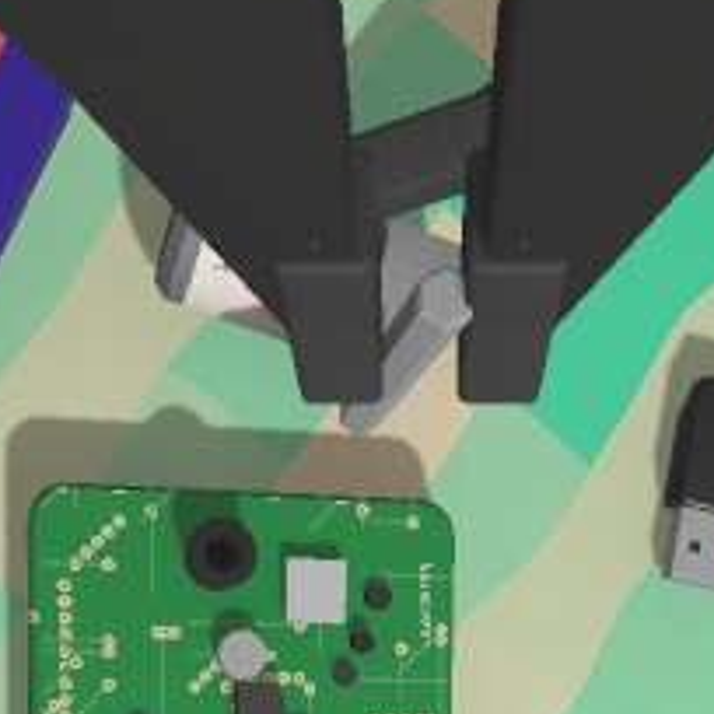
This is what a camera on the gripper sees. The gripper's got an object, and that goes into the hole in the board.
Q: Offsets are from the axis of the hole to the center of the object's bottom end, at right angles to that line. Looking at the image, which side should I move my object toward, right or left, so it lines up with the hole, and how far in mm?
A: Left, 5 mm
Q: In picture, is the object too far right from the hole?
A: Yes
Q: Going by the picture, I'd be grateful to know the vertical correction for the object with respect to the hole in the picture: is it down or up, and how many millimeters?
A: Down, 9 mm
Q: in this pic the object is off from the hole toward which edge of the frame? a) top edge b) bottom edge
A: a
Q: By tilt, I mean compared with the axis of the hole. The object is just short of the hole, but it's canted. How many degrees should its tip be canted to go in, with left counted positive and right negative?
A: +6°
